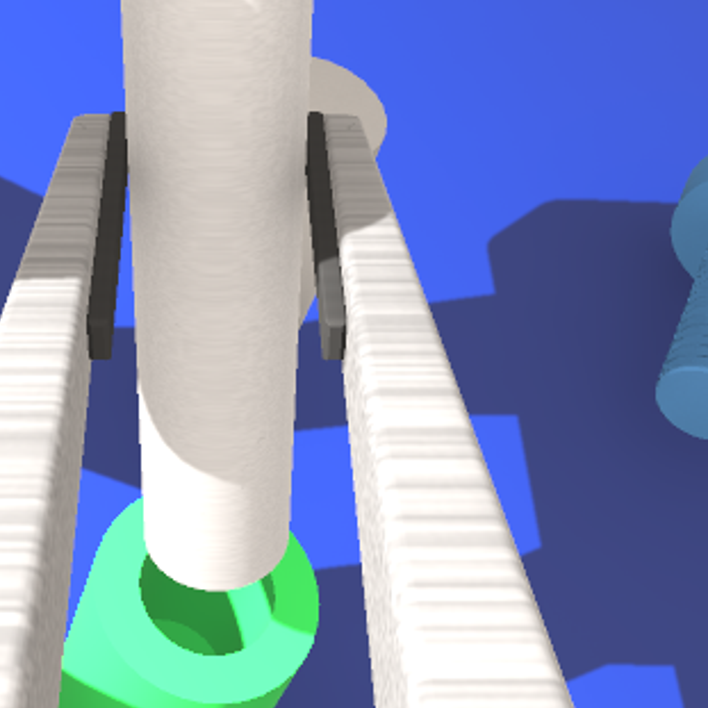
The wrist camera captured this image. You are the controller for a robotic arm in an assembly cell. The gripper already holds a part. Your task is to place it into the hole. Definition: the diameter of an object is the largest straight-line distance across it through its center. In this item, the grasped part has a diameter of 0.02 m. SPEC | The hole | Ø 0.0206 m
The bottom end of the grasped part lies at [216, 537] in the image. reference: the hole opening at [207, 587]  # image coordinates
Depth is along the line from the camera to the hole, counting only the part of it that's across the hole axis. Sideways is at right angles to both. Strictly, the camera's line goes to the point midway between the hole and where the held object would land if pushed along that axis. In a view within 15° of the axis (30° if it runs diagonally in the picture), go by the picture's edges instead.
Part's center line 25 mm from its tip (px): [216, 408]
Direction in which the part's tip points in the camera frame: [0.00, 0.83, 0.56]
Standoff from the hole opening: 15.3 mm
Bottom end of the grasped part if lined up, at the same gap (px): [232, 536]
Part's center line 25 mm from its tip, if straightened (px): [262, 439]
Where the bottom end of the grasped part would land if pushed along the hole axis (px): [192, 588]
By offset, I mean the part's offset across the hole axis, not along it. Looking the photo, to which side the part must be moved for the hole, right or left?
Right
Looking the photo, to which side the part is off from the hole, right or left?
Left
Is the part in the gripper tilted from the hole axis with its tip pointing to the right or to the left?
Right
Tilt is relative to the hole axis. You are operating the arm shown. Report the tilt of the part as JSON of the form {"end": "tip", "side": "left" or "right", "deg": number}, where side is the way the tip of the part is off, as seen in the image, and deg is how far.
{"end": "tip", "side": "right", "deg": 16}
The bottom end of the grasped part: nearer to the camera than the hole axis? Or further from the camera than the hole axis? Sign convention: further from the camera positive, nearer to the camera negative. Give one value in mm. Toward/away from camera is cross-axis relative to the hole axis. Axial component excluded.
-1.2
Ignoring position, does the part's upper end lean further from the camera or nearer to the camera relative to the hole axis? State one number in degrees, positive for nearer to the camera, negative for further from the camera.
-5
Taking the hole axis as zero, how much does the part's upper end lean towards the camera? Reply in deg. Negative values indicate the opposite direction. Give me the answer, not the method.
-5
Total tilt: 17°
